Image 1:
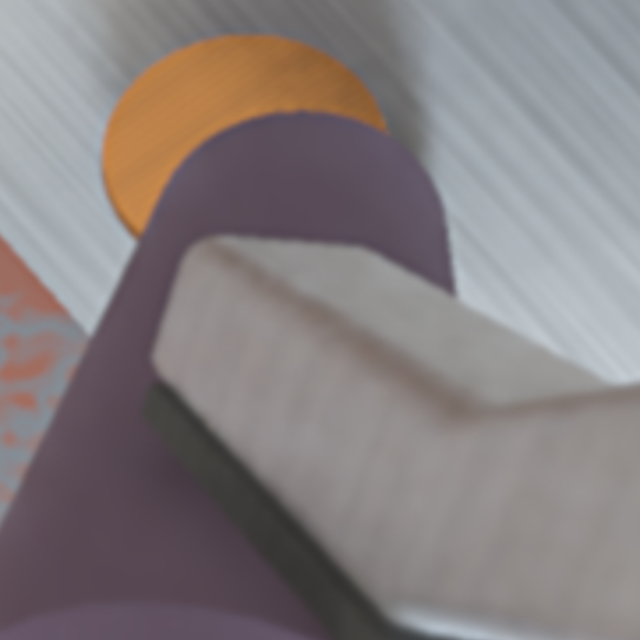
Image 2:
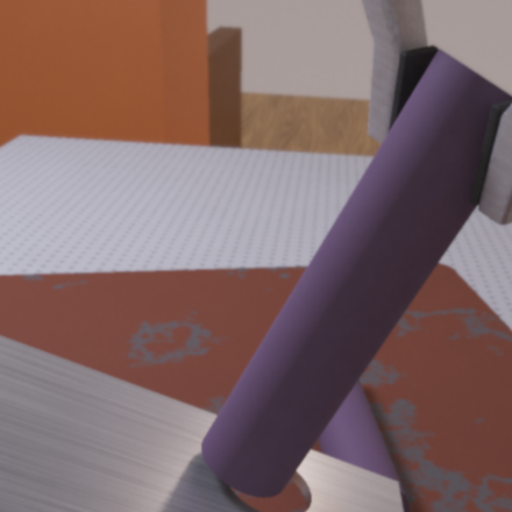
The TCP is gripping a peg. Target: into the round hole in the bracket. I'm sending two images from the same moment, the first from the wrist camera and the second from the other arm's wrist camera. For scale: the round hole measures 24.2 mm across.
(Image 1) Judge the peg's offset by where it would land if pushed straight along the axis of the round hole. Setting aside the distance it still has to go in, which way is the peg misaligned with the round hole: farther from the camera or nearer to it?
Farther
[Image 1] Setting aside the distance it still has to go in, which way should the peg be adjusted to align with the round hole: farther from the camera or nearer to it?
Nearer
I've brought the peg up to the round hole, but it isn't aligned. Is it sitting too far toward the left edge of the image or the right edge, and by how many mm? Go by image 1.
The right edge, 4.1 mm
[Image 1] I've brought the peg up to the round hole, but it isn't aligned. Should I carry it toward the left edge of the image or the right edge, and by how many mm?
The left edge, 4.1 mm
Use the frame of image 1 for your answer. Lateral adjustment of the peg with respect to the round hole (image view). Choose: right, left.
Left
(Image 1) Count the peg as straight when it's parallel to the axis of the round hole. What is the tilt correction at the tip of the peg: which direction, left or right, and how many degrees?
Left, 4°
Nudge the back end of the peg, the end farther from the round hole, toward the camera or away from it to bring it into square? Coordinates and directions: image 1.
Away from it
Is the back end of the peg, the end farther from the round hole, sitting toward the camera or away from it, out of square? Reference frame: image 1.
Toward the camera
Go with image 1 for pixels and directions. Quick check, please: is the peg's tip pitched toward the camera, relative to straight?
No
